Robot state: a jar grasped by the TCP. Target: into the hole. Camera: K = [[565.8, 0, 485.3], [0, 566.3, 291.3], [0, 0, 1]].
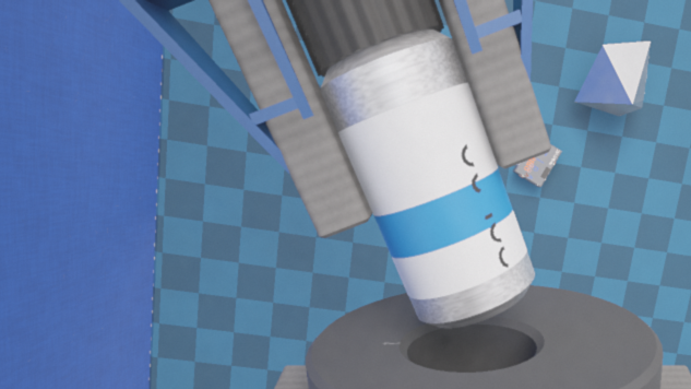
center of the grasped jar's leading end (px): x=479, y=303
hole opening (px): x=471, y=340
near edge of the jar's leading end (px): x=480, y=321
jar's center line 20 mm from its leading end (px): x=436, y=191
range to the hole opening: 9.6 cm
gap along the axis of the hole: 6.0 mm
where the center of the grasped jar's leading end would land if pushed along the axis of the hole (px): x=480, y=336
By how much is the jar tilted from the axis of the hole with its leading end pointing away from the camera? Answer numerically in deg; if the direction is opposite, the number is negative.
0
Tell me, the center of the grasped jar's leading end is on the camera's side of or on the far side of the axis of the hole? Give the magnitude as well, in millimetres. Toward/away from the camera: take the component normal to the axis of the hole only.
1.6 mm to the far side
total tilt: 19°
